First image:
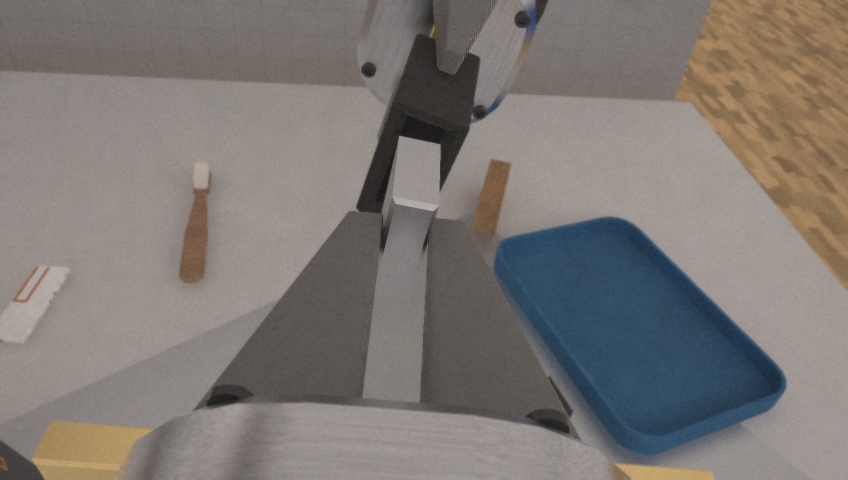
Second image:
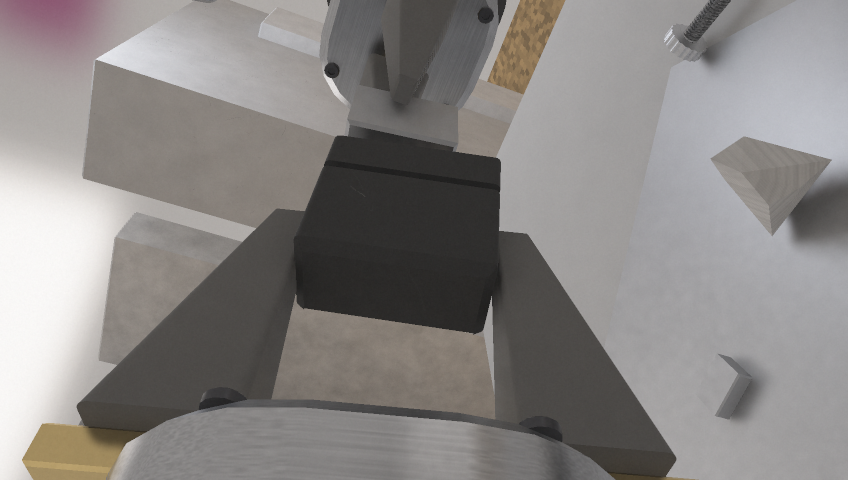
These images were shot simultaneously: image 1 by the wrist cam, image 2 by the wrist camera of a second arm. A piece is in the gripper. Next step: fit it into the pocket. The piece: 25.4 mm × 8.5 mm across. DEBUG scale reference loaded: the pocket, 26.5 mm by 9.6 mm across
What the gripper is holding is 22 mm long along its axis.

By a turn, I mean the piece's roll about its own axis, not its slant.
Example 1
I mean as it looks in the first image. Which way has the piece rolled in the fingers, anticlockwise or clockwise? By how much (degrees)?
8° clockwise
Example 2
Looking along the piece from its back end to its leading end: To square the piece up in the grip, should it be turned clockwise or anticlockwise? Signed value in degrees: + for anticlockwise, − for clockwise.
8
